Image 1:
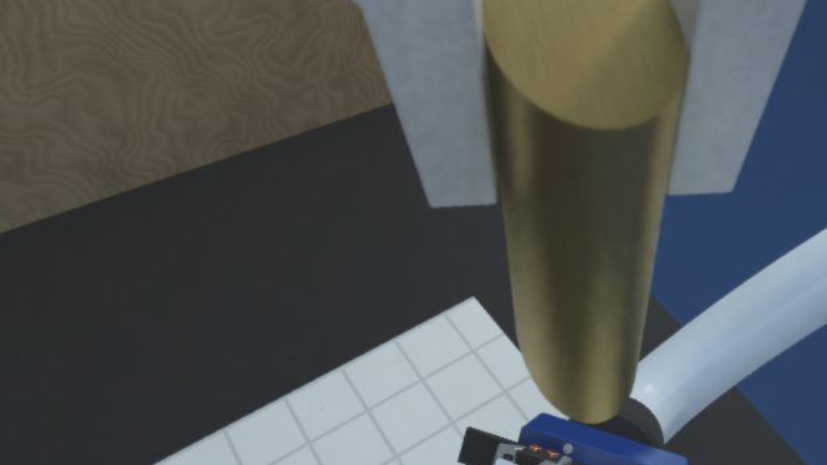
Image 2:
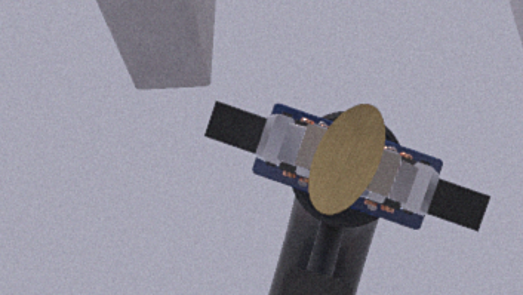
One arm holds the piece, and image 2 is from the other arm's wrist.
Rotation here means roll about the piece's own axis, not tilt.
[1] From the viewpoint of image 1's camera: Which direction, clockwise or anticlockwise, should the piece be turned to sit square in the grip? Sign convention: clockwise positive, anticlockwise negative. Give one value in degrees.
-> 6.5
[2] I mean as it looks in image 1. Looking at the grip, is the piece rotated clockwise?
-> no
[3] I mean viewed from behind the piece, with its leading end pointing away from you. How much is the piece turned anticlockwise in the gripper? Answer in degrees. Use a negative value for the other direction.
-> 6.5
